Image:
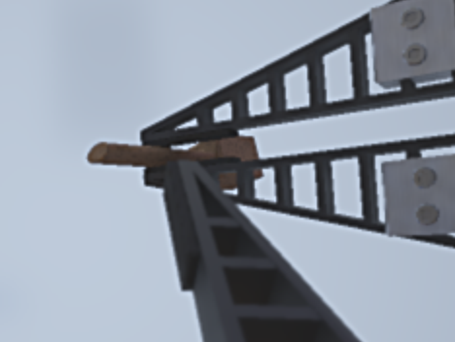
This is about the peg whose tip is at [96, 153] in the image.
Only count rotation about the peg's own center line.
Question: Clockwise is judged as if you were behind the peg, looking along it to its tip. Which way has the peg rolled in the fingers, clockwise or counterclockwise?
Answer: clockwise
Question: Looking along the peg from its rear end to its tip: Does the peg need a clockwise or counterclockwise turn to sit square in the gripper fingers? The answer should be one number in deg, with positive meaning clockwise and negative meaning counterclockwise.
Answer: -14
